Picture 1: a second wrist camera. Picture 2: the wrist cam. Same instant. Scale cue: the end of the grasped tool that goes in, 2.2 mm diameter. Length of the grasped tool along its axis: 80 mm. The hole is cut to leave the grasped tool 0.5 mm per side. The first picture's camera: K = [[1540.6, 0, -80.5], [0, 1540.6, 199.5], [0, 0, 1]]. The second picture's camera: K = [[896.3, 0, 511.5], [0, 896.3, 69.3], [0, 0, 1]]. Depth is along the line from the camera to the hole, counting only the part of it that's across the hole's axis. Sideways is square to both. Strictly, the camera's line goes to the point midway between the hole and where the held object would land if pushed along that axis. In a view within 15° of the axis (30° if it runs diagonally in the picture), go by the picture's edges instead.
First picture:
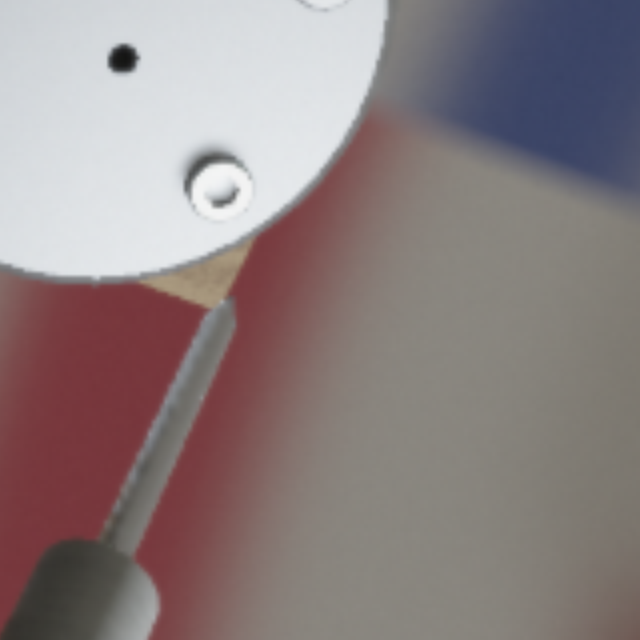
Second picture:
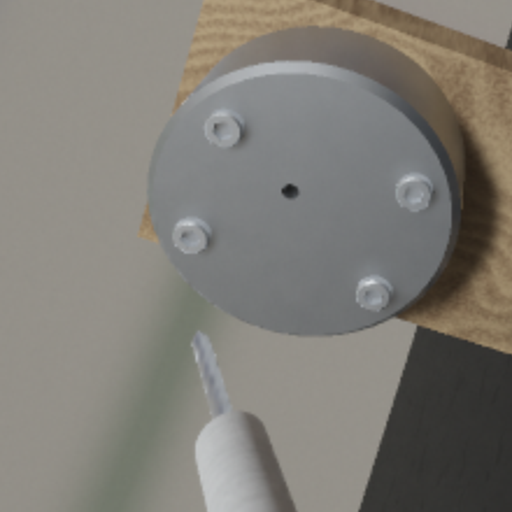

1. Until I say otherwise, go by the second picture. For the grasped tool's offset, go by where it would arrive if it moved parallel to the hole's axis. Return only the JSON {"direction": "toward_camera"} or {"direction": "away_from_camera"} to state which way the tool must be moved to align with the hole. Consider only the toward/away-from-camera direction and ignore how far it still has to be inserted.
{"direction": "away_from_camera"}
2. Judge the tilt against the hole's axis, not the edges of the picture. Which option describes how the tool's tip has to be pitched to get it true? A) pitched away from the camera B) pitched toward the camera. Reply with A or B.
B
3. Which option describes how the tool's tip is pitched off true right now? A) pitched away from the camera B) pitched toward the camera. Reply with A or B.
A
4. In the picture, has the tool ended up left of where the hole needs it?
Yes
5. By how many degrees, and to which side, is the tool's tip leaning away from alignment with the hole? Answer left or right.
16 degrees, left
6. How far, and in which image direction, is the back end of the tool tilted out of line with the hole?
16° to the right
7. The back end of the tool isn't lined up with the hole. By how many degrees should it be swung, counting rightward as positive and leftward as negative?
-16°
